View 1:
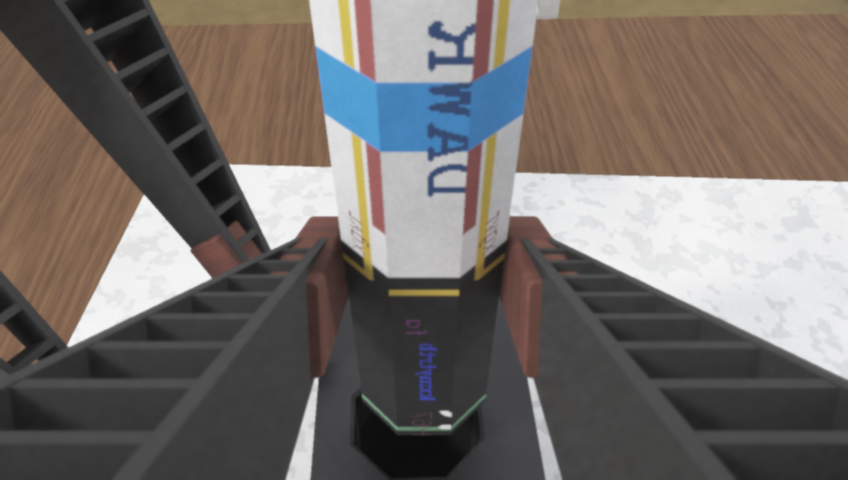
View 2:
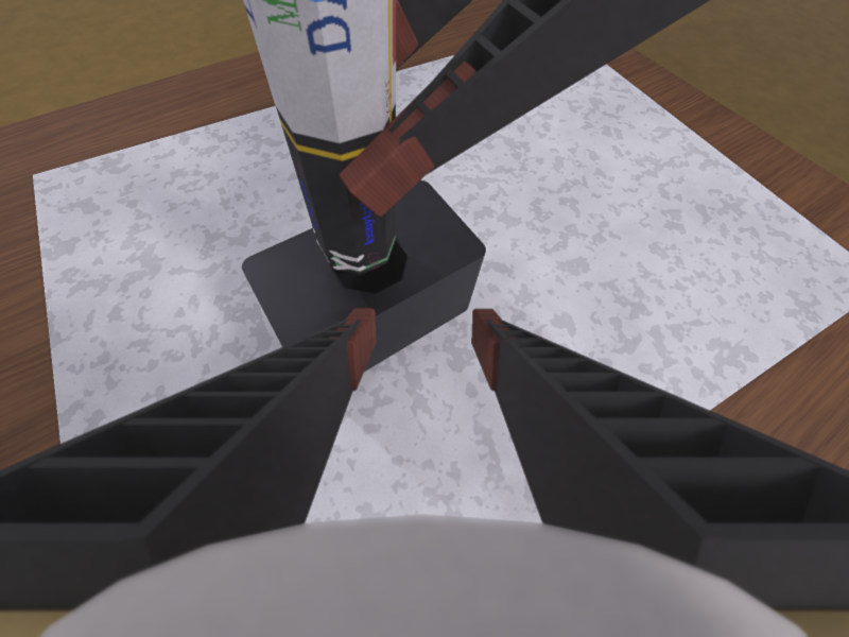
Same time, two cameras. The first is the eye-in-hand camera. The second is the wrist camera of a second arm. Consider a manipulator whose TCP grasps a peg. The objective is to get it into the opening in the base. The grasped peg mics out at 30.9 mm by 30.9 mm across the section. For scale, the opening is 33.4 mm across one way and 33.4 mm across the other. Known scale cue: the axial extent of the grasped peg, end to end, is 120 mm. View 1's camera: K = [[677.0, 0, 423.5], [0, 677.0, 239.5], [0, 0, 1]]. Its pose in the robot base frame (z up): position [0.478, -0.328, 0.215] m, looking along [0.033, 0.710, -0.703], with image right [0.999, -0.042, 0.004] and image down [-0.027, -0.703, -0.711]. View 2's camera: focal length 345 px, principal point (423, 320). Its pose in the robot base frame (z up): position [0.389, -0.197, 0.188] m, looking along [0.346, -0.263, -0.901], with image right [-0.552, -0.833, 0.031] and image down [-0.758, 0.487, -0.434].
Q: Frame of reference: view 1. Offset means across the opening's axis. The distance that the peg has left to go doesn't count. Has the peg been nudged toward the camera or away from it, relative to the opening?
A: Away from it

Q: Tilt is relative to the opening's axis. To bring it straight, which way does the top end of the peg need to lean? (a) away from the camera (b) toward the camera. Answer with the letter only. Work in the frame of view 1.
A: a
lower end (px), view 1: (423, 379)
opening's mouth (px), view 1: (416, 416)
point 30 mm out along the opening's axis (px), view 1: (416, 350)
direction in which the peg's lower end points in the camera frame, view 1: [0.00, 0.68, 0.74]
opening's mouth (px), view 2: (369, 259)
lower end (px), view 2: (357, 243)
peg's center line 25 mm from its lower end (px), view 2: (351, 199)
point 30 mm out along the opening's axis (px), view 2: (361, 214)
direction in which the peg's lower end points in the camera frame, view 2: [-0.07, 0.45, 0.89]
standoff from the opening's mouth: 12.3 mm
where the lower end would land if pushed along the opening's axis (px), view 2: (361, 260)
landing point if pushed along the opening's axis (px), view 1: (423, 404)
